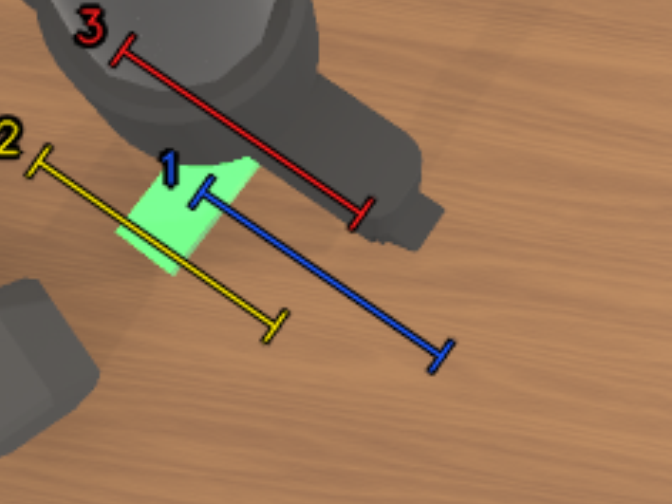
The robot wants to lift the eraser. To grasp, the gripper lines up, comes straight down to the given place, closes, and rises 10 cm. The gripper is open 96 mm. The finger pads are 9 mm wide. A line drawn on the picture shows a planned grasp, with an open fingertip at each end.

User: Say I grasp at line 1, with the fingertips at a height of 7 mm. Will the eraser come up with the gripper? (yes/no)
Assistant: no
